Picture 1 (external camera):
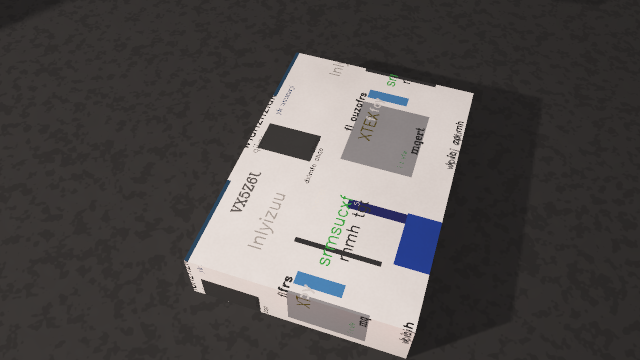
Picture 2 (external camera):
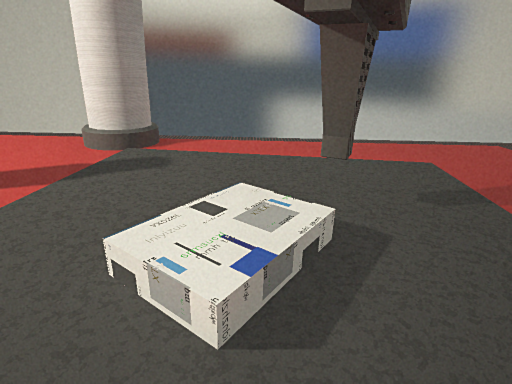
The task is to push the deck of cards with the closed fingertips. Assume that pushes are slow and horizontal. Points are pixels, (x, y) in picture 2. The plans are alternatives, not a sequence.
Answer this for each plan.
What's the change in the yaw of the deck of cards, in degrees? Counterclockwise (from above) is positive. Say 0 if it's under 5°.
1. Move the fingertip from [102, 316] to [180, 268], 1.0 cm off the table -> 0
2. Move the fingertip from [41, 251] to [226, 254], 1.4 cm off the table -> 41
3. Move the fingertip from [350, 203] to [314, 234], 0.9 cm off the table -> -14
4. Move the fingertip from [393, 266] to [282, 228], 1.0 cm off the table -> 21
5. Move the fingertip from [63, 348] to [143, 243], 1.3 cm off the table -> -20
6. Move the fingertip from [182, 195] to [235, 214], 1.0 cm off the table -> -17
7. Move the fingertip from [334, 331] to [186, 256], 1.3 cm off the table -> -34
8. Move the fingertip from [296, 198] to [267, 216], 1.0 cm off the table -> 0
